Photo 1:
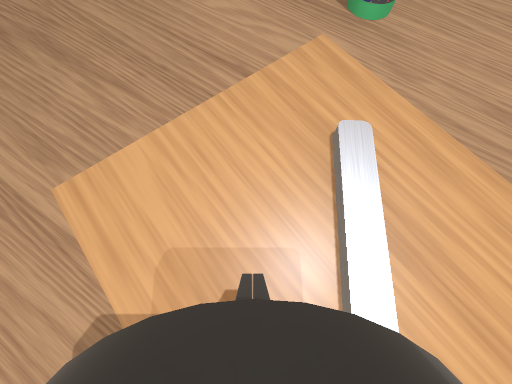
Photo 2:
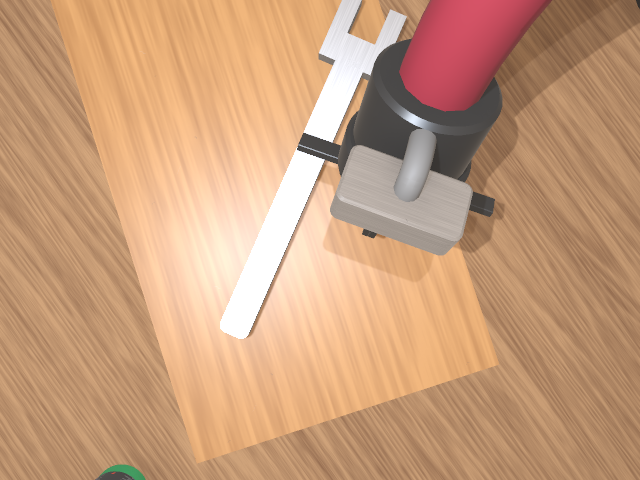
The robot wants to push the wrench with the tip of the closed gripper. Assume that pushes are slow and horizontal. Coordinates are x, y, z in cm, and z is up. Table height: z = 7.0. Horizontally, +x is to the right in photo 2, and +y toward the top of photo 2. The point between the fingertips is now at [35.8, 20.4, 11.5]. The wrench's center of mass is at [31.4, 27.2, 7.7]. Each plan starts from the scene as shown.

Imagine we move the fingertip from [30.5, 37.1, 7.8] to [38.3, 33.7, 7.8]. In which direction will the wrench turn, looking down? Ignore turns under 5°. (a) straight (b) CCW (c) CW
c

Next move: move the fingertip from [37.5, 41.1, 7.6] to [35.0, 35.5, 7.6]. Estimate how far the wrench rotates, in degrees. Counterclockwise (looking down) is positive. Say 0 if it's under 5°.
0

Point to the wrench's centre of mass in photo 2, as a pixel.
[311, 154]

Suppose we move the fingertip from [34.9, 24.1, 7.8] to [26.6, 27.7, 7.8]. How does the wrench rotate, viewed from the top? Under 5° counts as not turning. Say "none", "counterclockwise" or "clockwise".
clockwise

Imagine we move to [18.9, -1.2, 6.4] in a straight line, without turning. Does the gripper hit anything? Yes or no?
Yes

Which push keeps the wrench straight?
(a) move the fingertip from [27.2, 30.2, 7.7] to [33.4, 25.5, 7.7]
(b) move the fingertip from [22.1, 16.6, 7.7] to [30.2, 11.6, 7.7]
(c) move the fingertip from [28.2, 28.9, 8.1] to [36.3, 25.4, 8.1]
(a)
